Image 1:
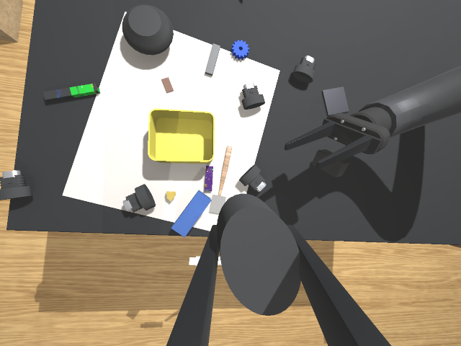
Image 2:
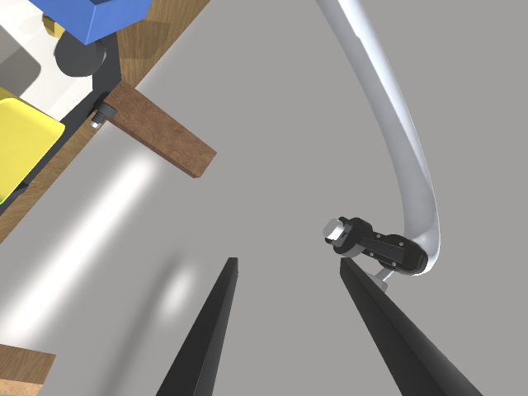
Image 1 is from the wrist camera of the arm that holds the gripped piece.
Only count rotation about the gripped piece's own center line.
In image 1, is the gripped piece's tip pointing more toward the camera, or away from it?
away
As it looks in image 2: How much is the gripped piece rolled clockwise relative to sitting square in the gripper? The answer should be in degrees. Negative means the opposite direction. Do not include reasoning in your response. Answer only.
19
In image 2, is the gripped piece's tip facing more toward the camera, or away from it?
toward
